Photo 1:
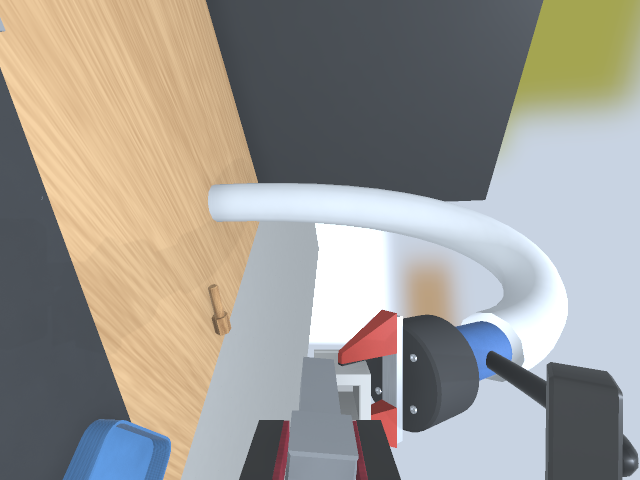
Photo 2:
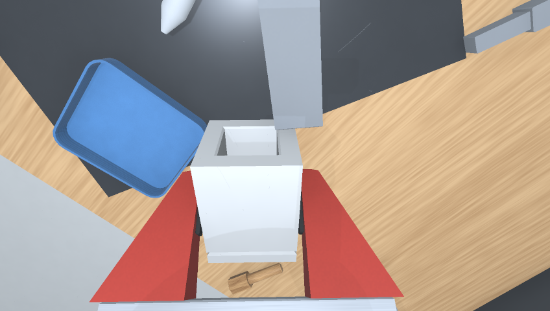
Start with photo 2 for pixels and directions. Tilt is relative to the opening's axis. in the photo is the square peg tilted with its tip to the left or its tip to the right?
right
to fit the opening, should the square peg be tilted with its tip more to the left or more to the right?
left
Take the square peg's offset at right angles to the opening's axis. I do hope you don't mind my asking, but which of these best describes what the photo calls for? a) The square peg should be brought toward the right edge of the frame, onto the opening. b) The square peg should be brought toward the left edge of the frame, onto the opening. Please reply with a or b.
b
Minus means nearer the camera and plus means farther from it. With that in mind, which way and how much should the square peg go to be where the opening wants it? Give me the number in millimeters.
-15.1 mm
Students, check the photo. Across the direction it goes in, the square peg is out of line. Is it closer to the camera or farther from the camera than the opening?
Farther
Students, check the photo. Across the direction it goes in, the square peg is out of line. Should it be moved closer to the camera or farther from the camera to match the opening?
Closer
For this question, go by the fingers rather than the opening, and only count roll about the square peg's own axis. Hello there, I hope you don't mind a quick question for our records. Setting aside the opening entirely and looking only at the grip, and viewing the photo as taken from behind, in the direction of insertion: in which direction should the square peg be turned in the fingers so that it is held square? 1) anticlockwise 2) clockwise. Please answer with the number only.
1
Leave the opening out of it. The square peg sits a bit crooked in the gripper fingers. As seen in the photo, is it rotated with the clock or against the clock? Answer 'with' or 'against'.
with
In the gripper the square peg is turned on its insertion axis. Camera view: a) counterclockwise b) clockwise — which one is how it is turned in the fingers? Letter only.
b
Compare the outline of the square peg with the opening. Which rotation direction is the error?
Clockwise
